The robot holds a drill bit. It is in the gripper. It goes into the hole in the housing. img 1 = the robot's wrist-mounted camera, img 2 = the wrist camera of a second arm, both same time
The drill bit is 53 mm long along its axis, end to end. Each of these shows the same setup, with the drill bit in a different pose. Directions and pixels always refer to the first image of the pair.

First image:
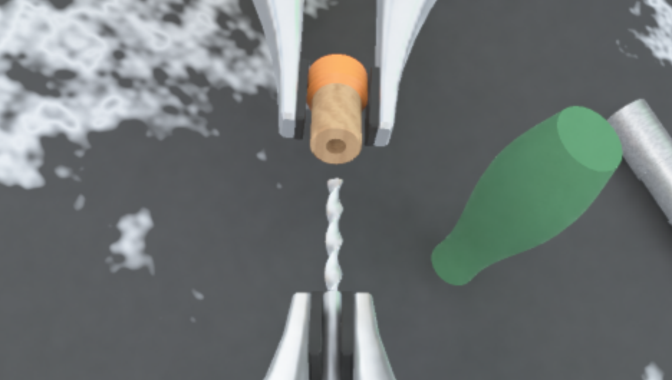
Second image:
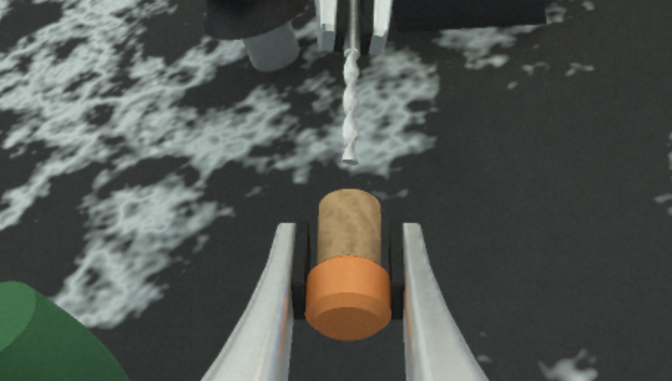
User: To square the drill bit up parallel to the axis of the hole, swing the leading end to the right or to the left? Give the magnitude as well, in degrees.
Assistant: 0 degrees
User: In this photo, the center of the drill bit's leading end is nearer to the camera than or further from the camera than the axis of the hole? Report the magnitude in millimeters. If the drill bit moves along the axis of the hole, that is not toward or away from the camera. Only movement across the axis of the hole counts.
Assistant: 0 mm
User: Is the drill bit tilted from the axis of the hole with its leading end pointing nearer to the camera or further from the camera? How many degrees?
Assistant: 0 degrees
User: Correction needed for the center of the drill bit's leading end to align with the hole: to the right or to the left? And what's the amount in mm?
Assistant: 0 mm
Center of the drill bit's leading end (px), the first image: [335, 181]
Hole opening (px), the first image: [335, 146]
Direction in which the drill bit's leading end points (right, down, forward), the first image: [0.01, -0.79, 0.61]

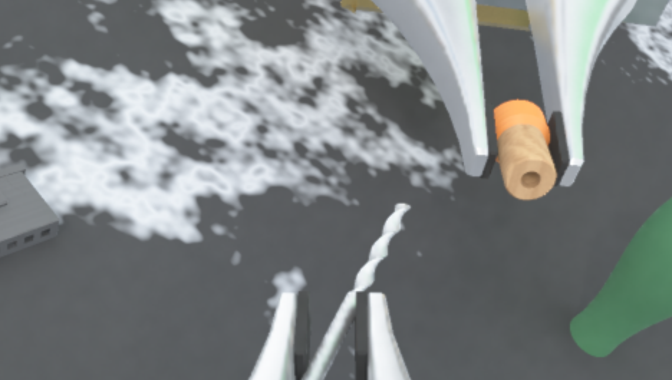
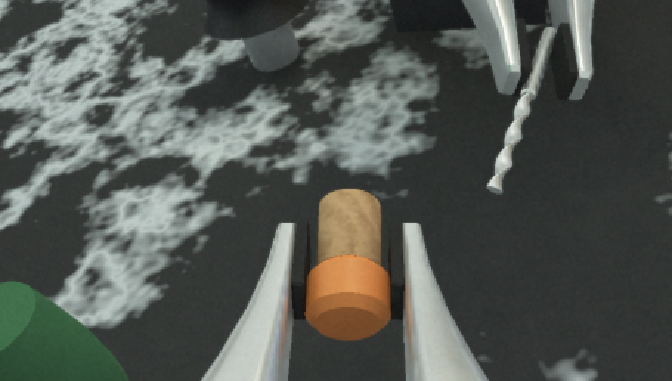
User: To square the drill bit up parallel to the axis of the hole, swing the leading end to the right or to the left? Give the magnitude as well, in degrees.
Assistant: Left, 20 degrees
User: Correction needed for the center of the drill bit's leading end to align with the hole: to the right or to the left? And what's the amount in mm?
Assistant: Right, 27 mm
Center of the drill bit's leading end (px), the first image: [403, 206]
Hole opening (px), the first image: [530, 179]
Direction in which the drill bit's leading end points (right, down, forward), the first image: [0.35, -0.64, 0.68]

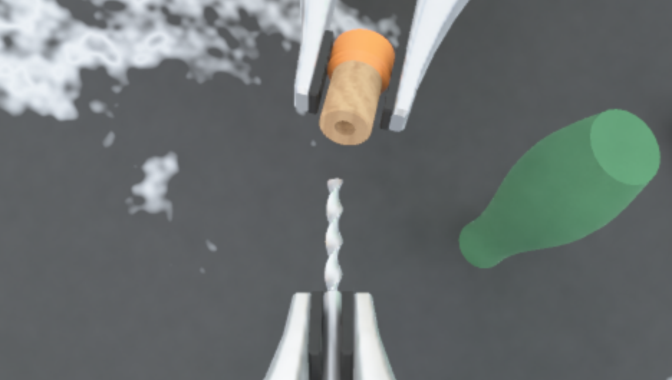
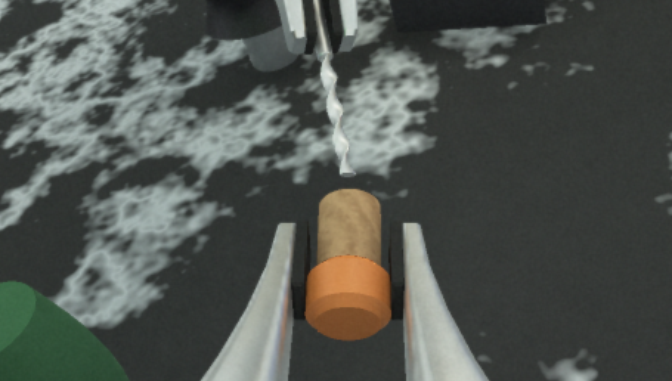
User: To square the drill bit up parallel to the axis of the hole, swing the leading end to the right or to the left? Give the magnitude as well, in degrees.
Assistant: Right, 9 degrees
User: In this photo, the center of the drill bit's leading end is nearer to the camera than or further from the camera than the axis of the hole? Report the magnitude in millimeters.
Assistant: Further, 4 mm
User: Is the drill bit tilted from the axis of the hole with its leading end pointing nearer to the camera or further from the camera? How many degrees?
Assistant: Further, 8 degrees
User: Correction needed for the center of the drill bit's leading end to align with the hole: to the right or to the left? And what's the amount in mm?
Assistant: Left, 1 mm
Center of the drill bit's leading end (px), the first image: [335, 181]
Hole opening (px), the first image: [344, 128]
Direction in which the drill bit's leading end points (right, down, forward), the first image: [0.01, -0.79, 0.61]

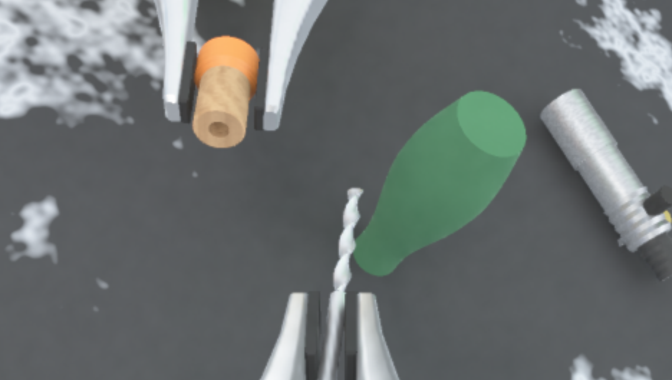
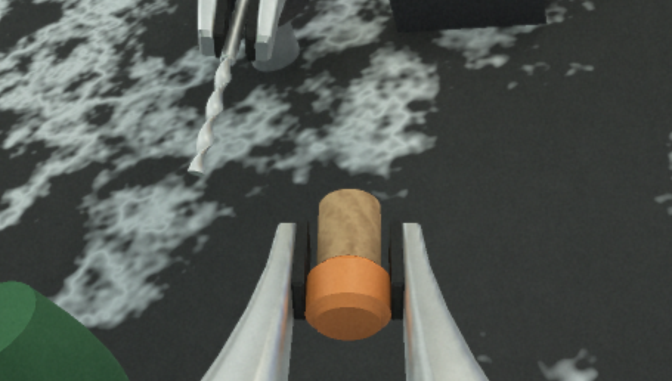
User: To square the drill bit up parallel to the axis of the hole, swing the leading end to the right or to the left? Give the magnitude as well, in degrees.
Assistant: Left, 6 degrees
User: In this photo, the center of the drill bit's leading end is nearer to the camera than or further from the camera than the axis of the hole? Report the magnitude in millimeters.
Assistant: Further, 4 mm
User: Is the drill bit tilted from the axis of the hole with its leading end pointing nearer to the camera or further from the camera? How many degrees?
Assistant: Further, 4 degrees
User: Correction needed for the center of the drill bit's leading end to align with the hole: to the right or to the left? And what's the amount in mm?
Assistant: Left, 29 mm
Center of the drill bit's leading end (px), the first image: [355, 191]
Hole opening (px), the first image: [218, 129]
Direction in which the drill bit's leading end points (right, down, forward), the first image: [0.11, -0.74, 0.66]

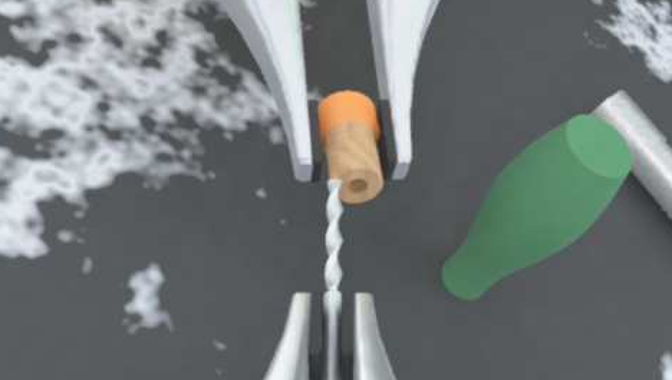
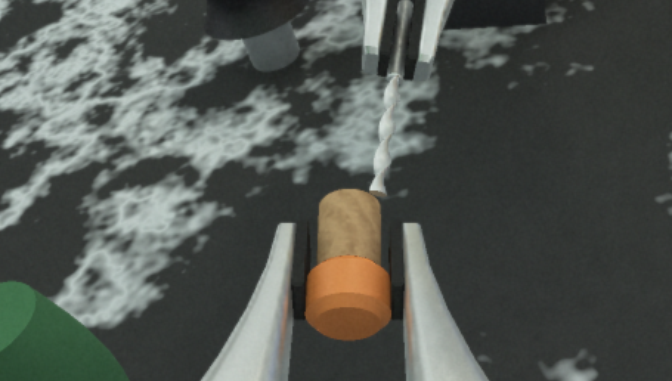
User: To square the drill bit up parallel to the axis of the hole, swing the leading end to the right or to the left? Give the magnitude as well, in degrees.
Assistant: Left, 7 degrees
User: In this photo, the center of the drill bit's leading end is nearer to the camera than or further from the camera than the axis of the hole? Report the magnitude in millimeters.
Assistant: Nearer, 3 mm
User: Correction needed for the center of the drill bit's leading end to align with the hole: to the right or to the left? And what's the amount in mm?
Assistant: Right, 4 mm
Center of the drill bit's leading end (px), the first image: [335, 181]
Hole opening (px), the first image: [357, 186]
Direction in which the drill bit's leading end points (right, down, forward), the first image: [0.01, -0.79, 0.61]

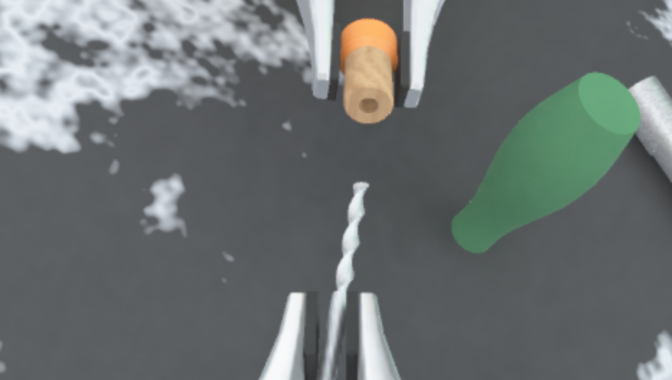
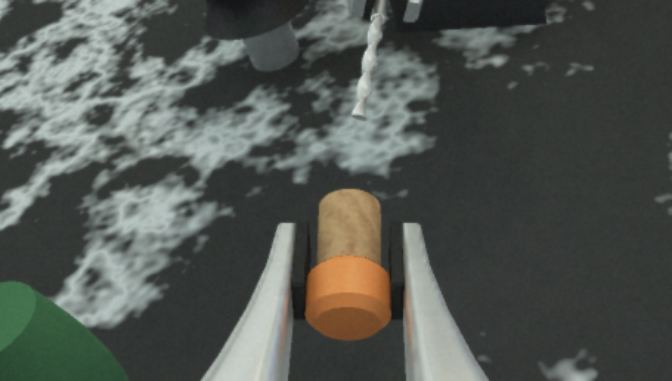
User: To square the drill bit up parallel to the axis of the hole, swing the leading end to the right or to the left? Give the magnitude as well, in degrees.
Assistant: Left, 8 degrees
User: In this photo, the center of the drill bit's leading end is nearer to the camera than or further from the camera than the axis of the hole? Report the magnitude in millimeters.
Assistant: Further, 1 mm
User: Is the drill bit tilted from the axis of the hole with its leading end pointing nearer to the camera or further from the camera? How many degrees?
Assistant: Further, 1 degree
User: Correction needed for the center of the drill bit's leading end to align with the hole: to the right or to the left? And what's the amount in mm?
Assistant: Right, 2 mm
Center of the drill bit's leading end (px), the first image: [361, 185]
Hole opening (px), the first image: [368, 105]
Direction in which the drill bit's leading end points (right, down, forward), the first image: [0.14, -0.77, 0.62]
